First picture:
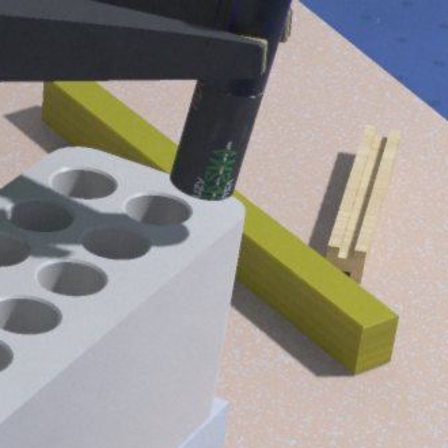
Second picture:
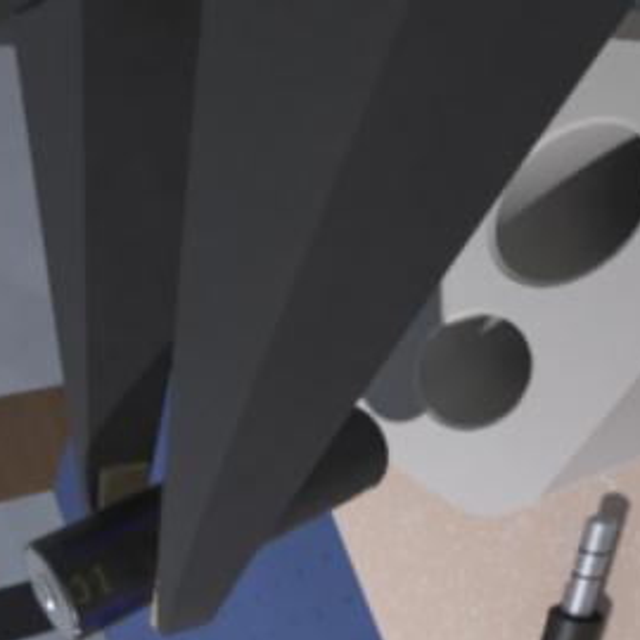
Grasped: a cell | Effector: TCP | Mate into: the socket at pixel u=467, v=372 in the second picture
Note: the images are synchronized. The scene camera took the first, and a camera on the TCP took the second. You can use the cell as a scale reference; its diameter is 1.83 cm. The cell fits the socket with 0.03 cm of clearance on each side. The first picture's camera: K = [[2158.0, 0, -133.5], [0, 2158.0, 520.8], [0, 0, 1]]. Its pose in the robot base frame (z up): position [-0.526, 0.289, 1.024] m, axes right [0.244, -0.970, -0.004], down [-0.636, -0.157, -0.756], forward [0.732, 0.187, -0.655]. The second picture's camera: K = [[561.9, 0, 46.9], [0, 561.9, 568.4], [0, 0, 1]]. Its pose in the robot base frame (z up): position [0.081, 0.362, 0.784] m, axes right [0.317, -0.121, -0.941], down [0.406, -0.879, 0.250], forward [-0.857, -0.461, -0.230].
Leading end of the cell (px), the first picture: [201, 185]
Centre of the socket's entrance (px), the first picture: [157, 208]
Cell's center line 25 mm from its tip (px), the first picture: [224, 104]
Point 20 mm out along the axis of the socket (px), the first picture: [166, 145]
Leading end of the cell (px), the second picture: [346, 448]
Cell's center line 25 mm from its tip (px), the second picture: [243, 499]
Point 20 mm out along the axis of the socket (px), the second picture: [381, 398]
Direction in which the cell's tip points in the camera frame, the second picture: [0.87, -0.42, 0.24]
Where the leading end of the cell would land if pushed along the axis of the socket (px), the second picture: [403, 429]
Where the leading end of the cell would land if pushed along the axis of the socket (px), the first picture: [194, 231]
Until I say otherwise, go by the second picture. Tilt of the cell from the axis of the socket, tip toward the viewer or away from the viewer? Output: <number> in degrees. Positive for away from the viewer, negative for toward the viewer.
-1.6
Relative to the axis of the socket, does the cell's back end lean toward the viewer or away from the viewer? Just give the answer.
Away
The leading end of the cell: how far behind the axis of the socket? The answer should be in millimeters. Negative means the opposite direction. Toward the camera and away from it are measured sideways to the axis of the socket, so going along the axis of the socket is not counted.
14.2
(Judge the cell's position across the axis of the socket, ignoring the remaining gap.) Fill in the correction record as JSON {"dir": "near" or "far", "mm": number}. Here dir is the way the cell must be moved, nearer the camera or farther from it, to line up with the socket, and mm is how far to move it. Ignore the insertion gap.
{"dir": "near", "mm": 14.2}
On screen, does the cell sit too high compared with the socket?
No
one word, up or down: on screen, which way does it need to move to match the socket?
up
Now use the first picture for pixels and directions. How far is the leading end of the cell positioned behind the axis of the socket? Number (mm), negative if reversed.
-10.9
